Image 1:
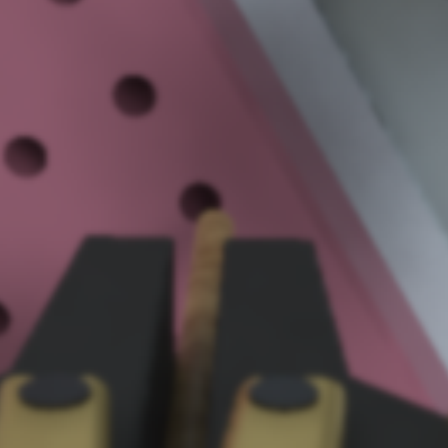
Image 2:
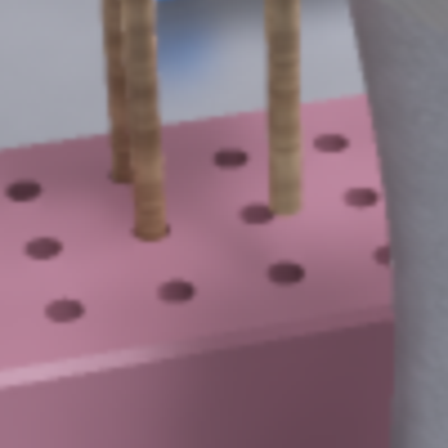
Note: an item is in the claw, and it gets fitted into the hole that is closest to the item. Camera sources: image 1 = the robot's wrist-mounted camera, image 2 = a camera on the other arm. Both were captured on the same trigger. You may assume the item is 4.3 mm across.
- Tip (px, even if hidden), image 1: [215, 226]
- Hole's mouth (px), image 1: [200, 203]
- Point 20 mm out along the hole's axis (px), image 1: [192, 258]
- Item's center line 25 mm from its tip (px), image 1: [206, 306]
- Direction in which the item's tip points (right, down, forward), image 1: [-0.08, -0.37, 0.93]
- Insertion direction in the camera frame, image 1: [-0.08, -0.37, 0.93]
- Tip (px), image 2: [285, 210]
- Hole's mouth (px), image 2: [285, 273]
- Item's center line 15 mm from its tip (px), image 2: [284, 110]
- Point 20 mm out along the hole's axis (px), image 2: [283, 144]
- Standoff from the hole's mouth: 11.6 mm
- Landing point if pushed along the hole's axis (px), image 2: [287, 283]
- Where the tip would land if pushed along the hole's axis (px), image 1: [219, 196]
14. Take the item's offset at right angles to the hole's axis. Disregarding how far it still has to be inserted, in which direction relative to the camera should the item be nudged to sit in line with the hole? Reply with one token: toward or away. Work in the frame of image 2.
away
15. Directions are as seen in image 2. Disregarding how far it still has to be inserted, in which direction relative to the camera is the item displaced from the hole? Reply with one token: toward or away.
toward
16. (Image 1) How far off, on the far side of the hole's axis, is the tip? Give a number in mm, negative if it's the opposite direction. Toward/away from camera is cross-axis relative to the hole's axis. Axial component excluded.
-1.1
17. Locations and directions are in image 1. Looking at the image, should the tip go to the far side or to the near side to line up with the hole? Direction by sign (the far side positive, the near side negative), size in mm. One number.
1.1
